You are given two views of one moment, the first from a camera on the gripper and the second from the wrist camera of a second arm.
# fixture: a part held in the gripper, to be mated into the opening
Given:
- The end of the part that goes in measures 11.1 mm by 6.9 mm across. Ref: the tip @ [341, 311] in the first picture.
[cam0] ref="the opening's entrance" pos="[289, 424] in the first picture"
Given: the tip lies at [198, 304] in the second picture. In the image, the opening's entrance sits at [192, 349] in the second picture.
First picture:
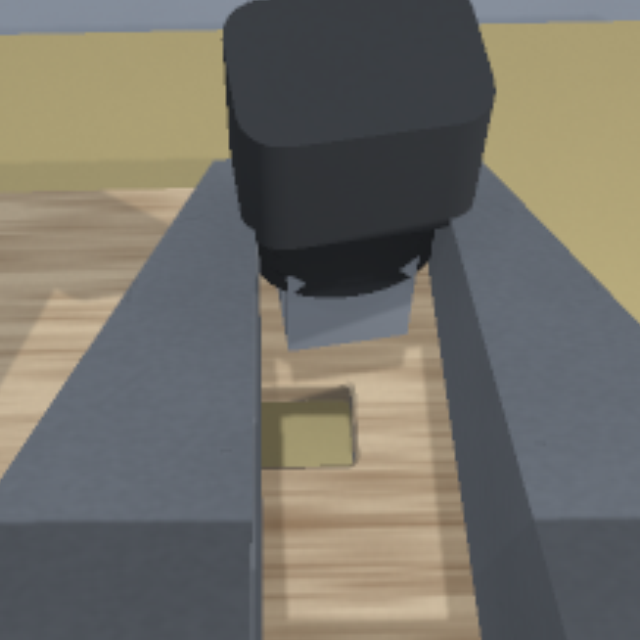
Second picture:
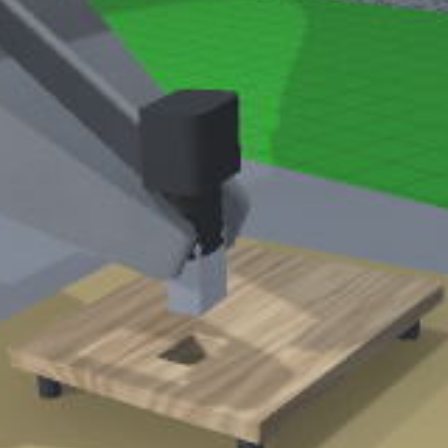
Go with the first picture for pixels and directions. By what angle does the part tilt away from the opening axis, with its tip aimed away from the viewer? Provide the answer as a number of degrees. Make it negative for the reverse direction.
0
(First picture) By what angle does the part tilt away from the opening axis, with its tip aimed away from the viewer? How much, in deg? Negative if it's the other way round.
0
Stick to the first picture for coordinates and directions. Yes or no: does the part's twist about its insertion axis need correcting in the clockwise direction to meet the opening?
Yes
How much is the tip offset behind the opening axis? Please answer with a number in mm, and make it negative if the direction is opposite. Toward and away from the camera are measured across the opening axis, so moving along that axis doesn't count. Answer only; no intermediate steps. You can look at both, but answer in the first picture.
+6.0
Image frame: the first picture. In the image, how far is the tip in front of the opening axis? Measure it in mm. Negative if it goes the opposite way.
-6.0
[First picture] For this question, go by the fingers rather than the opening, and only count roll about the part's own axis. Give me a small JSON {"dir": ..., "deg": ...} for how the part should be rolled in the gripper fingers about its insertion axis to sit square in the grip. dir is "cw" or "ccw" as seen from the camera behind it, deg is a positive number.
{"dir": "cw", "deg": 8}
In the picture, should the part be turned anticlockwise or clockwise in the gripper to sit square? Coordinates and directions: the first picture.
clockwise
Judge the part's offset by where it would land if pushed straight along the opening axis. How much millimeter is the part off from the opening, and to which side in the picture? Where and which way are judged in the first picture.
4.7 mm to the right
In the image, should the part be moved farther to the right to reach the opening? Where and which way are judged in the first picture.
No
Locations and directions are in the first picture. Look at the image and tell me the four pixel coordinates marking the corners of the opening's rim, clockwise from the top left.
[225, 386], [351, 383], [355, 463], [225, 466]
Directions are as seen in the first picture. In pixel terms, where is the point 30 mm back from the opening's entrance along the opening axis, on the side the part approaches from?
[288, 281]
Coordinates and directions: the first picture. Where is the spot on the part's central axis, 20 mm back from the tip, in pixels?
[348, 201]
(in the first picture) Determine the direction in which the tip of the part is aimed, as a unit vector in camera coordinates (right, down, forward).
[0.01, 0.55, 0.83]
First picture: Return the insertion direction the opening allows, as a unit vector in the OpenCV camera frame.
[0.01, 0.55, 0.83]
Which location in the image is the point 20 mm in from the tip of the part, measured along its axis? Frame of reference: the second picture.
[193, 205]
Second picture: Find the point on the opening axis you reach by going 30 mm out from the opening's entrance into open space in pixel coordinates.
[185, 208]
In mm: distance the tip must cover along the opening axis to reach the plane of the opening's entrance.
13.0 mm
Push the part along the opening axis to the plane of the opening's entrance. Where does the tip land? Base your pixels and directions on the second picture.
[201, 364]
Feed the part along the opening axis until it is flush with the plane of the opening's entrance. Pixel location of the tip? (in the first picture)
[337, 370]
